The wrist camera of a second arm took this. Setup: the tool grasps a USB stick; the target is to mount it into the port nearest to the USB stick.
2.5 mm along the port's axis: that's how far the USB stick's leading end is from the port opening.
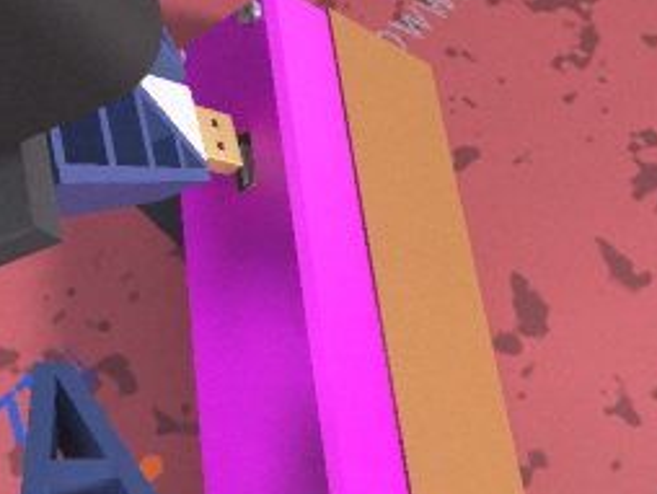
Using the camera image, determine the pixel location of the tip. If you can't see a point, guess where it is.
(230, 145)

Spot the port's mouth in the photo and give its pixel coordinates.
(243, 161)

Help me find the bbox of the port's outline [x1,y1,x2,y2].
[232, 129, 255, 192]

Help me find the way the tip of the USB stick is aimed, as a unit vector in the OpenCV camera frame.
[0.75, 0.15, 0.64]

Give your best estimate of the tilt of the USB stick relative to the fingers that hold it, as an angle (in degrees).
24 degrees

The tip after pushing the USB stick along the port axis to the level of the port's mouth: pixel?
(238, 149)

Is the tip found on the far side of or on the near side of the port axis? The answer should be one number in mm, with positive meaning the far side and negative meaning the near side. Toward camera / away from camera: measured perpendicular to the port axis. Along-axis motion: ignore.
3

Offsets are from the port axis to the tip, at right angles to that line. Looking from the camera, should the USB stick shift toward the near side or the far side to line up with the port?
Near side

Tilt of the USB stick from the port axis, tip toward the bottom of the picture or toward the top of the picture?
up

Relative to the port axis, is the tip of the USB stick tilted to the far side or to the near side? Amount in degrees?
far side, 4 degrees

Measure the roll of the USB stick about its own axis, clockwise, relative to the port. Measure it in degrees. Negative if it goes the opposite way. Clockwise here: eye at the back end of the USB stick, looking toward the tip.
-4
